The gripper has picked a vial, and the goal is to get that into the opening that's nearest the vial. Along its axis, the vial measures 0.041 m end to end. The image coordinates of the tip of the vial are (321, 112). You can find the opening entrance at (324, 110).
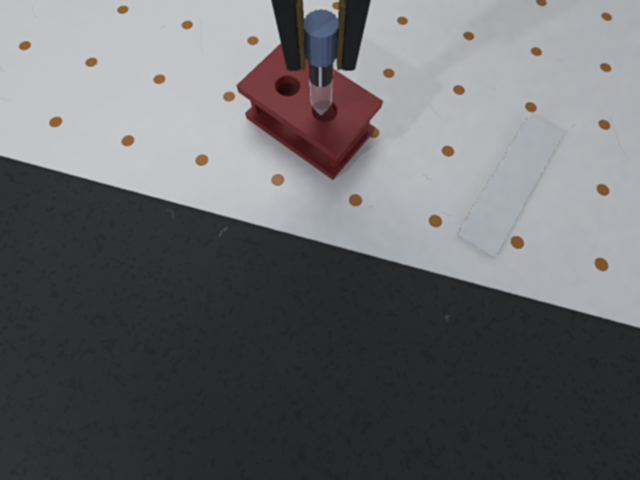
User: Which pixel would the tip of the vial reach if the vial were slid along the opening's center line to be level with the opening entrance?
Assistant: (321, 113)
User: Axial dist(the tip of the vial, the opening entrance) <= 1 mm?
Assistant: yes
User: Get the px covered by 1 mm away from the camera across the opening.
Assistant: 2.0
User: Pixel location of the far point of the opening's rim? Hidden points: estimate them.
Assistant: (325, 100)
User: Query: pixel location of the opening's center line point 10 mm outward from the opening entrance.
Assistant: (325, 93)
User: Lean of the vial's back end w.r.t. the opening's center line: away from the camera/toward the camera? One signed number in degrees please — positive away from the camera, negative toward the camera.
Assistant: -2
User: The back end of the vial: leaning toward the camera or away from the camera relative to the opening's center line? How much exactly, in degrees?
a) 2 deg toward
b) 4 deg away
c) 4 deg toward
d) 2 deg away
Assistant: a
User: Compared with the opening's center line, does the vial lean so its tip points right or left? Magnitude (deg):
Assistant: right, 1 deg
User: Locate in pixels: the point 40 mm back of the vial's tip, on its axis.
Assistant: (320, 27)
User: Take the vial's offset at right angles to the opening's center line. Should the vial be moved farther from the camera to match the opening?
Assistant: Yes
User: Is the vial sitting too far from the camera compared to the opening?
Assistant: No
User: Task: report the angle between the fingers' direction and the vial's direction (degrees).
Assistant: 2 deg
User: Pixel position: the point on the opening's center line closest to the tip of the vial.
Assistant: (324, 110)
